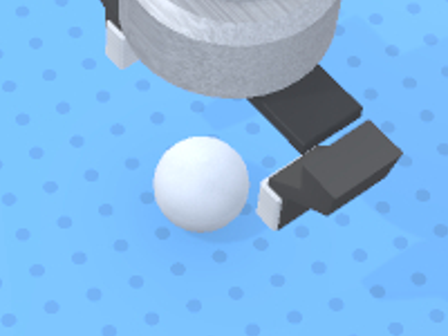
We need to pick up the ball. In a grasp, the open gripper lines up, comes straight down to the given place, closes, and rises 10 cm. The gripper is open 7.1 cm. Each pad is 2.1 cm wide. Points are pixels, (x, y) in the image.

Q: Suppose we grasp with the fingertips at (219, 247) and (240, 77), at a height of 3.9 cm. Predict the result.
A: The fingers miss it, and close on air.
